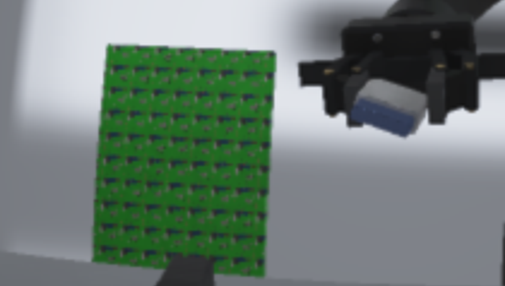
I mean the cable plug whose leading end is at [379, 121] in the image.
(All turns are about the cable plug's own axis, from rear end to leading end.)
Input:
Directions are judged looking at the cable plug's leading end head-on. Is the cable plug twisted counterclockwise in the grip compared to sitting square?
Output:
No
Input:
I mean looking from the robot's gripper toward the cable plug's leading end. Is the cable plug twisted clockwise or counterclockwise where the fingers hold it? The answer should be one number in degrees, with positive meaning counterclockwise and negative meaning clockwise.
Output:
19
